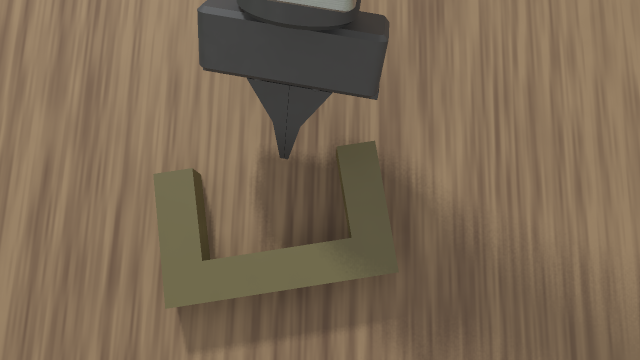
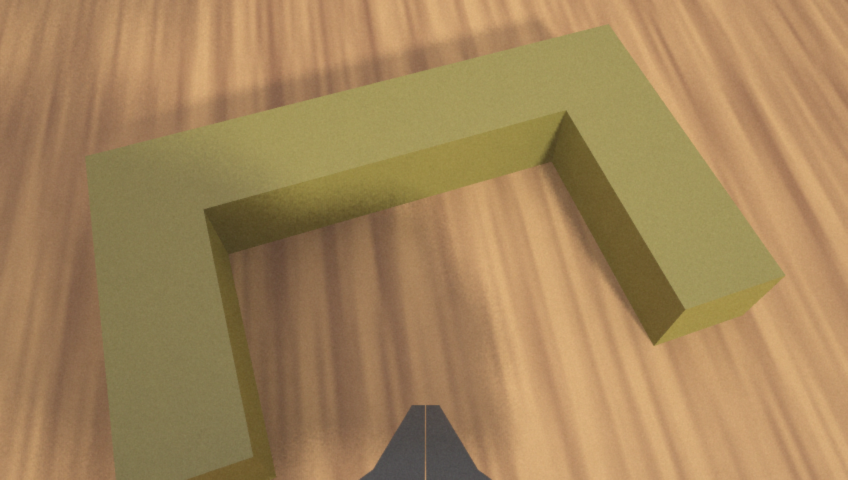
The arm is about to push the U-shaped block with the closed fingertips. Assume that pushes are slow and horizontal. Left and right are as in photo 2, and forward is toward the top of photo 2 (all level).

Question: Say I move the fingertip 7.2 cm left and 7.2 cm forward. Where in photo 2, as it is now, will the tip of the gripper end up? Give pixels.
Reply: (164, 152)

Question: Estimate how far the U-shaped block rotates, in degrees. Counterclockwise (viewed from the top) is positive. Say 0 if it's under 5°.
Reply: -21

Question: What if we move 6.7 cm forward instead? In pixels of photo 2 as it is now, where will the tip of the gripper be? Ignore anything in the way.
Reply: (425, 166)

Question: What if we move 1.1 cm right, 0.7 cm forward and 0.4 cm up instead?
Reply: (476, 375)
